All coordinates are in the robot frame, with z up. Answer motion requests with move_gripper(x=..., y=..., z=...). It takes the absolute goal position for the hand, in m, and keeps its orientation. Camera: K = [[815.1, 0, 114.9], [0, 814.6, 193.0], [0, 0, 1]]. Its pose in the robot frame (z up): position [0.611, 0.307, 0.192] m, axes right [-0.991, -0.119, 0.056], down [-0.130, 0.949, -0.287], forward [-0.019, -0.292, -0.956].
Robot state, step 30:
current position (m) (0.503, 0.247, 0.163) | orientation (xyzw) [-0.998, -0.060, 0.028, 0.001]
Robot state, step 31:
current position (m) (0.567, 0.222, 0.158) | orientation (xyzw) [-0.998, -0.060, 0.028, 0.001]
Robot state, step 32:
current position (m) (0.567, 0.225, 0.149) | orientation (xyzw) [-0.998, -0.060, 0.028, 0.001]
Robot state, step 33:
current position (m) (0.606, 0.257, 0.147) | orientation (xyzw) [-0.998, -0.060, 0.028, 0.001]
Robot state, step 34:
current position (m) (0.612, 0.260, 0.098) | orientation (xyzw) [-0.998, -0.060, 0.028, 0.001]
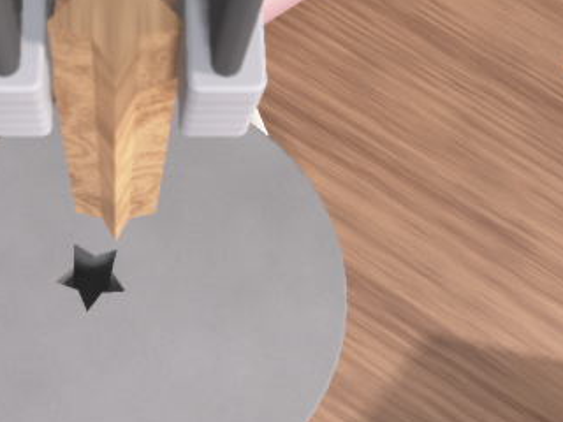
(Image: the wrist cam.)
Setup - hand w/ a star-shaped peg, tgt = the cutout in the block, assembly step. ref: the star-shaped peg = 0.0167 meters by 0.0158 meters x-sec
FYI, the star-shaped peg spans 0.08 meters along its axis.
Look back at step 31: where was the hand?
(0.567, 0.222, 0.158)

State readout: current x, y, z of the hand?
(0.612, 0.260, 0.098)

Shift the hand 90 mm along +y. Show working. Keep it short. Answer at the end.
Now at (0.612, 0.260, 0.098)
Move by (0.000, 0.090, 0.000)
x: 0.612 + 0.000 = 0.612
y: 0.260 + 0.090 = 0.350
z: 0.098 + 0.000 = 0.098
Final answer: move_gripper(x=0.612, y=0.350, z=0.098)

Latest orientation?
[-0.998, -0.060, 0.028, 0.001]
